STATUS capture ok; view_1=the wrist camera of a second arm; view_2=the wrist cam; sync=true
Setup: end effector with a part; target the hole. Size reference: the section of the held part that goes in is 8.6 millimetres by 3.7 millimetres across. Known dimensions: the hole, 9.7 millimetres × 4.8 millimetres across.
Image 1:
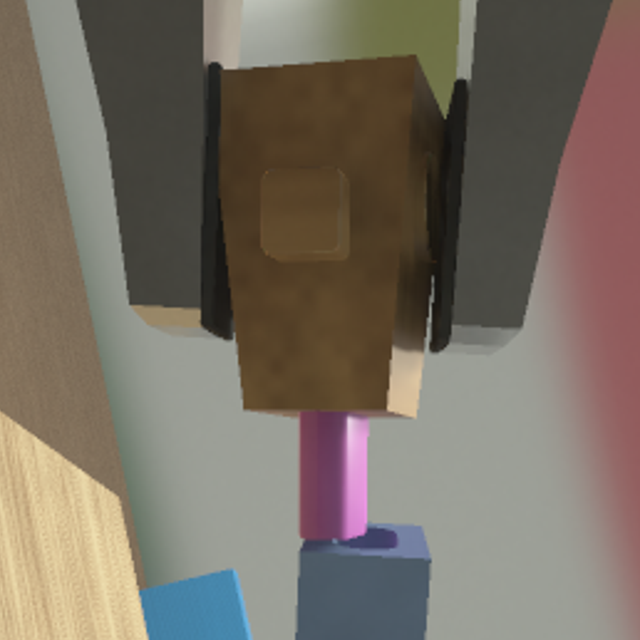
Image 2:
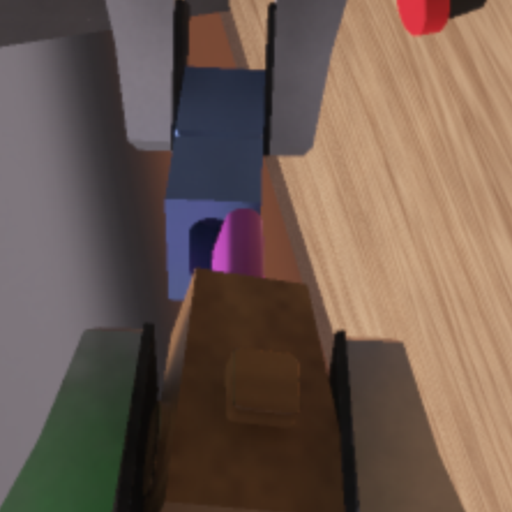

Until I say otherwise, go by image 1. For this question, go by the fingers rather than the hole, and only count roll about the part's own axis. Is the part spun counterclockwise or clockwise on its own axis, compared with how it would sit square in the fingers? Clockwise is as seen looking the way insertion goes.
Clockwise

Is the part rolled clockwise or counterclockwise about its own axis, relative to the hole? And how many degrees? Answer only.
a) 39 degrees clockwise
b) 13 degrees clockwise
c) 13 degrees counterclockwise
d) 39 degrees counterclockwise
b

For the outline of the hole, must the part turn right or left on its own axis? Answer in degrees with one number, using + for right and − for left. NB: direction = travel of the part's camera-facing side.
13

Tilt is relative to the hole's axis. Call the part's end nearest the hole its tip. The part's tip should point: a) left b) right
a

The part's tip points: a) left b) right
b

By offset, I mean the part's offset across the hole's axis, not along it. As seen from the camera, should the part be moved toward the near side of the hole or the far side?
far

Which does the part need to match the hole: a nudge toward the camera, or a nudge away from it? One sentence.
It needs a nudge away from the camera.

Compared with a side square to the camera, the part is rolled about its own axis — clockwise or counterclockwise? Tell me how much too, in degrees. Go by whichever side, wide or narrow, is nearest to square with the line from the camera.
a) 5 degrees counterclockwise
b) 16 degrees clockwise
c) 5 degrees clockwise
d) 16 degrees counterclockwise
b

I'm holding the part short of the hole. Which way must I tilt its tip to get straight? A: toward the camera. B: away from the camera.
B

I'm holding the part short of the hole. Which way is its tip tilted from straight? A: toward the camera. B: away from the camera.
A
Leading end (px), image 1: (333, 535)
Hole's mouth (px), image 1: (366, 537)
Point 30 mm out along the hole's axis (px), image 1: (390, 121)
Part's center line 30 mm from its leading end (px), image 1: (338, 111)
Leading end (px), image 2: (237, 235)
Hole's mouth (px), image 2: (212, 253)
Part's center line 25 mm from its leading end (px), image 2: (238, 480)
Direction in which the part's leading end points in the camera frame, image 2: [-0.04, -0.71, 0.70]
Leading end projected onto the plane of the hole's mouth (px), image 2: (237, 231)
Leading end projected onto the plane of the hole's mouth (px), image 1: (333, 542)

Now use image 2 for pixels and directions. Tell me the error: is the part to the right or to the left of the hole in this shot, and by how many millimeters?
To the right, 2 millimeters

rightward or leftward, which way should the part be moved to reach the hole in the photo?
leftward
